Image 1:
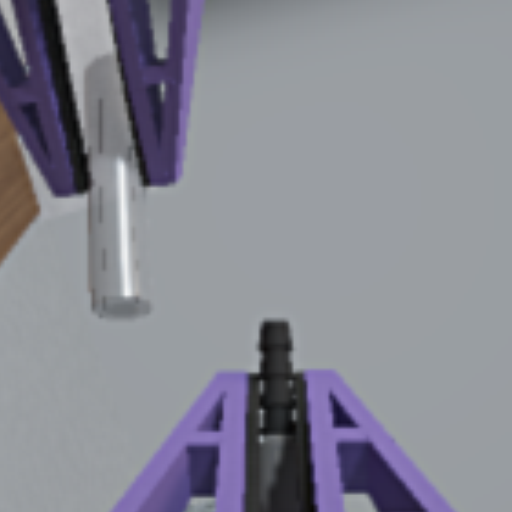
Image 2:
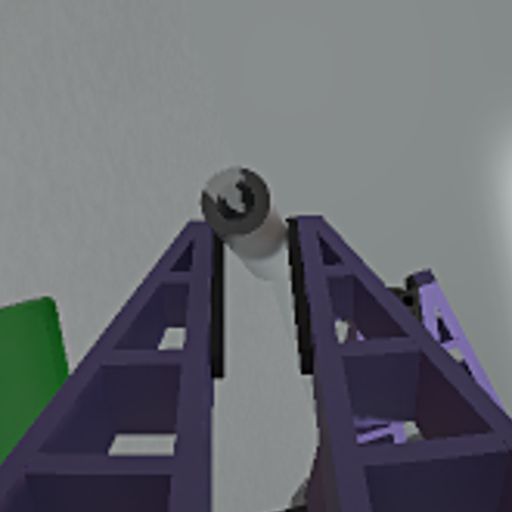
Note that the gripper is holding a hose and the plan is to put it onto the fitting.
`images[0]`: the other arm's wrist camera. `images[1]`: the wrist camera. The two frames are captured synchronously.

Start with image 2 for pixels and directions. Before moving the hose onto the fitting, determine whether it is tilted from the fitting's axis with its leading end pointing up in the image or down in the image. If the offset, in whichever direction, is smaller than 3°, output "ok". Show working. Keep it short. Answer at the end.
Leading end at (270, 256)
30 mm back along its center line: (249, 224)
If it were straight, that would be at (273, 238)
The difference has a component of 14.6 px up in the image
At about 6.61 px/mm, that's 14.6 / 6.61 = 2.2 mm
Its tail end leans asin(2.2 / 30) = 4° that way, so its leading end points down in the image
Answer: Down

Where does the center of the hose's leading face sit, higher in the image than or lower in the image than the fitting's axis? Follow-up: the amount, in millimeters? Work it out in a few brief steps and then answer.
Leading end at (270, 256), fitting at (408, 300)
Gap along the axis ≈ 6.6 mm
Pushed straight on, it lands at (270, 259)
Its miss has a component of 42.7 px up in the image
Scale that way ≈ 5.16 px/mm
Offset = 42.7 / 5.16 = 8.3 mm
Answer: 8.3 mm higher

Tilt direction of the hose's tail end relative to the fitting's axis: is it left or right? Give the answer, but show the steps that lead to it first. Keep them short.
Leading end at (270, 256)
30 mm back along its center line: (249, 224)
If it were straight, that would be at (273, 238)
The difference has a component of 23.5 px left
At about 6.65 px/mm, that's 23.5 / 6.65 = 3.5 mm
Its tail end leans asin(3.5 / 30) = 7° that way, so its leading end points right
Answer: Left

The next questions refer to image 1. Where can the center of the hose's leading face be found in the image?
(122, 309)

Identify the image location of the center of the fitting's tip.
(275, 322)

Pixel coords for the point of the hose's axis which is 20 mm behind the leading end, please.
(116, 195)

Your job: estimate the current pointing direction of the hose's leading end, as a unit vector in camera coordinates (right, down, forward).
[0.13, 0.87, -0.47]

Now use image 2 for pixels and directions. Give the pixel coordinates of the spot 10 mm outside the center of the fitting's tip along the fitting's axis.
(417, 298)

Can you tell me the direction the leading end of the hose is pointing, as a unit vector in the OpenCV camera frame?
[0.09, 0.37, 0.92]

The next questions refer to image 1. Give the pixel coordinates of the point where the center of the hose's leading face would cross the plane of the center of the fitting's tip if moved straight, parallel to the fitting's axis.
(120, 351)

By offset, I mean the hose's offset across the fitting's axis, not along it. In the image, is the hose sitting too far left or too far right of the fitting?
Left

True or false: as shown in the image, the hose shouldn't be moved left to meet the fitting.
True
